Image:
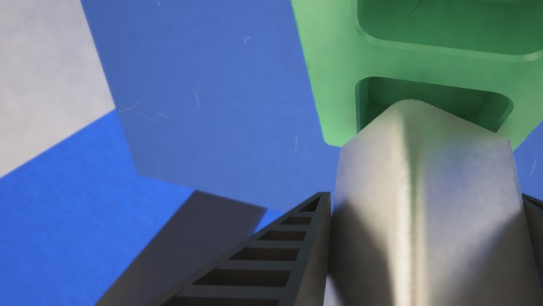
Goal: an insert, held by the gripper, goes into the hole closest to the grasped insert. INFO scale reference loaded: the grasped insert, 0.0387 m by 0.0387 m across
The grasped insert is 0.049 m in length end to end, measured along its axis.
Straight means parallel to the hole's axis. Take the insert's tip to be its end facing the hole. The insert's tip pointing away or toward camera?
away
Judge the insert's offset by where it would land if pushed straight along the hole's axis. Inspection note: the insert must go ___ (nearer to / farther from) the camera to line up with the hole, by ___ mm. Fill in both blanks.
Nearer to, 4 mm
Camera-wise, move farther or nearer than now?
Nearer
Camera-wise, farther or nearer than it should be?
Farther
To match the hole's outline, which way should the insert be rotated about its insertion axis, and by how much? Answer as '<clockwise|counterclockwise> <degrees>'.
counterclockwise 30
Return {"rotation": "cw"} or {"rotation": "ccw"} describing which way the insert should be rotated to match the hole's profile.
{"rotation": "ccw"}
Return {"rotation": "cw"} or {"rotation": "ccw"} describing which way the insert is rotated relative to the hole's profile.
{"rotation": "cw"}
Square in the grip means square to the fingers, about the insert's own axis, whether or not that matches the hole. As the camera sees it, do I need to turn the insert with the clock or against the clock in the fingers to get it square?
against
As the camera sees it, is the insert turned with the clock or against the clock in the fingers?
with
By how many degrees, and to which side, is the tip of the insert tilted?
6° to the left
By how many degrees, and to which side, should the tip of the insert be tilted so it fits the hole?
6° to the right
